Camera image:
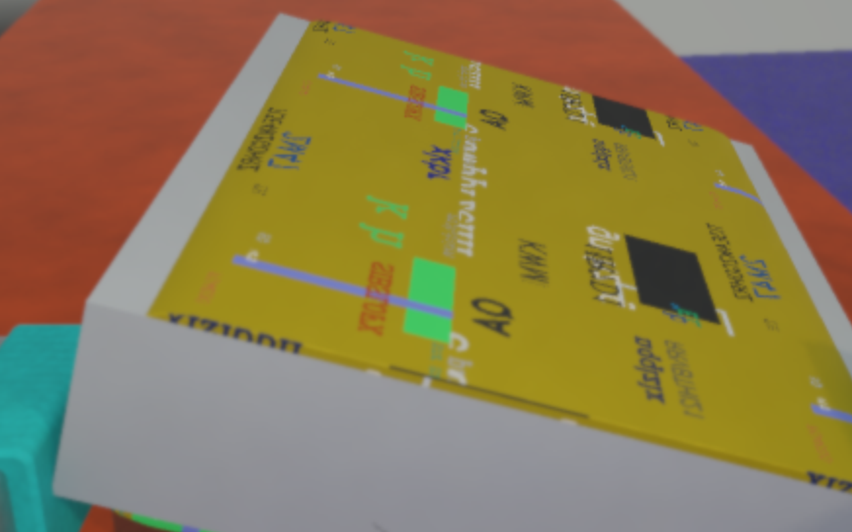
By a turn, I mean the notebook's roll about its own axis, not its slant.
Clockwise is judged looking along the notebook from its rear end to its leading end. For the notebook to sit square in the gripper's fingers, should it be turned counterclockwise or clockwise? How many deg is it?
Counterclockwise, 16 deg
